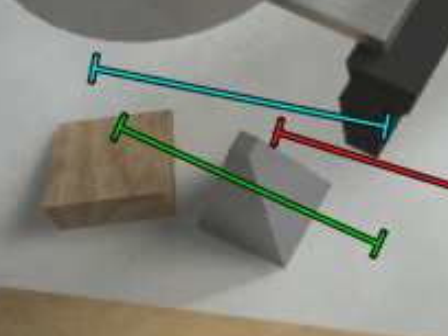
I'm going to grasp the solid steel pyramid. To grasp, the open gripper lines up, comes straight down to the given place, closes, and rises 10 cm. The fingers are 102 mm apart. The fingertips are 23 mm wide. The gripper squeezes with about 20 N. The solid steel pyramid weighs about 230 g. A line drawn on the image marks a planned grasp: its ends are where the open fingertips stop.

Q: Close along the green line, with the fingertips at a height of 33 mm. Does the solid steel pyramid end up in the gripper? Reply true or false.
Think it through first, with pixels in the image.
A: Open fingertips: (119, 127) and (378, 243)
Way in: clear.
The fingers overlap it by 20 mm from their tips.
Width at the pads: 17 mm
Once gripped, the pads press on it about 15° from head-on.
Weight: about 230 g
Center of mass: (259, 188), 2 mm horizontally from the middle of where it's gripped
The pads can hold that.
Answer: true
